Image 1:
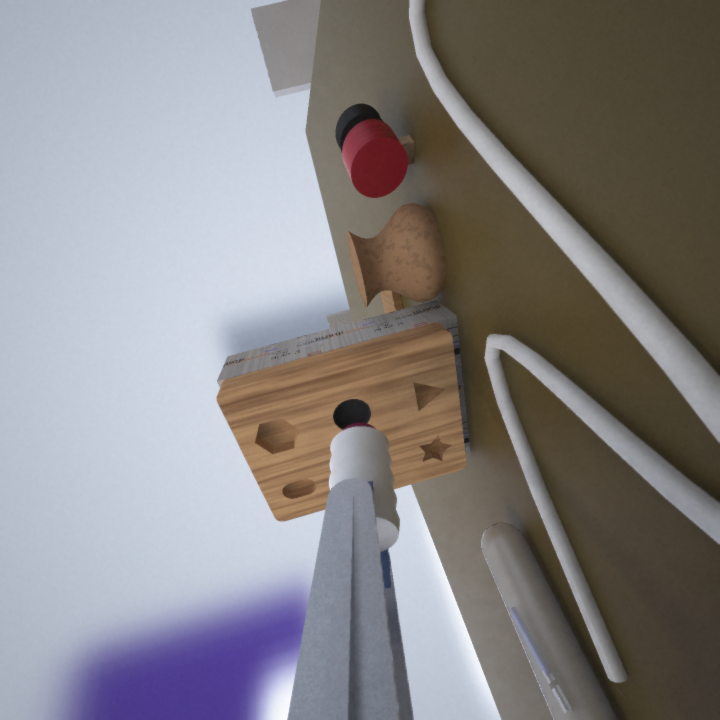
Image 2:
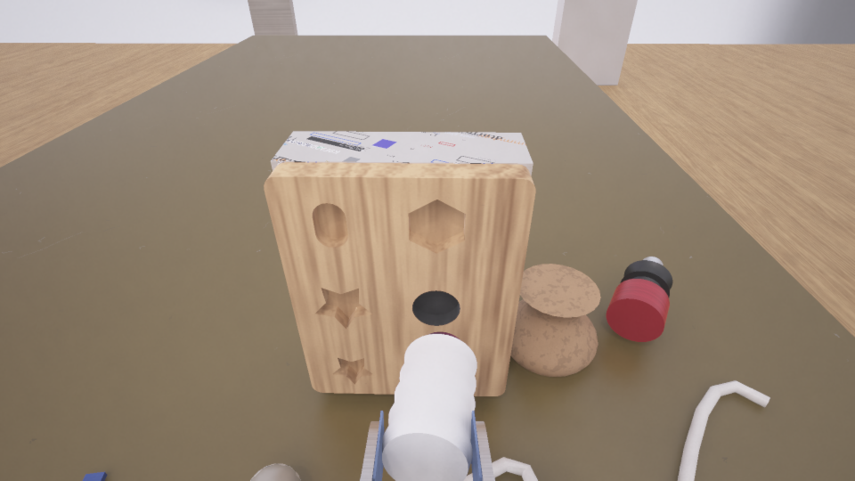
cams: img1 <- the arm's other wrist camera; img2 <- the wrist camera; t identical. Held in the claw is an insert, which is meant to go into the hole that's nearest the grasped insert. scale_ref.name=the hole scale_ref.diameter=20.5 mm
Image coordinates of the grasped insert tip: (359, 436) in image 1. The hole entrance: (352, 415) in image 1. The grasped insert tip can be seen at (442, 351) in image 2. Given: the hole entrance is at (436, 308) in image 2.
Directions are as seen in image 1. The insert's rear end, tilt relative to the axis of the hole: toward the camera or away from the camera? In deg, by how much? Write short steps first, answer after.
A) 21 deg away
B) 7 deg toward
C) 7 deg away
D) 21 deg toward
If it were straight, the insert would be seen about 39° from end-on
It's seen about 46° from end-on
Its rear end leans 46 - 39 = 7° away from the camera, so its leading end points toward the camera
Final answer: C
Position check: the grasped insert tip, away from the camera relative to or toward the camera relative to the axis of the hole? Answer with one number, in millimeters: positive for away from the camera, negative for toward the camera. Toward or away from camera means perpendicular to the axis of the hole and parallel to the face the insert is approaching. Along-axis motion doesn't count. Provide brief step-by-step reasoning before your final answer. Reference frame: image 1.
Image 1: leading end at (359, 436), hole at (352, 415)
Image 2: leading end at (442, 351), hole at (436, 308)
Let g be the gap along the axis, d the offset away from image 1's camera, and s the offset to the right in image 1
s ≈ 1.0 mm
In image 1 it looks 10.6 mm out along the axis: 0.58 g + 0.82 d = 10.6
In image 2 it looks 2.6 mm across the axis (right is positive): -1.0 d - 0.03 s = 2.6
Solving: g = 22.0 mm, d = -2.6 mm
Final answer: -2.6
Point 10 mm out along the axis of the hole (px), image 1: (354, 426)
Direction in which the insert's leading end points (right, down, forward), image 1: [-0.03, -0.55, 0.83]
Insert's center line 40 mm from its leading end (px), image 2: (428, 438)
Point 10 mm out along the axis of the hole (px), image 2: (435, 325)
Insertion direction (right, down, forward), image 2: [0.03, -0.57, 0.82]
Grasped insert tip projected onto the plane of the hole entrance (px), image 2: (442, 310)
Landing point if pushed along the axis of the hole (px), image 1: (353, 410)
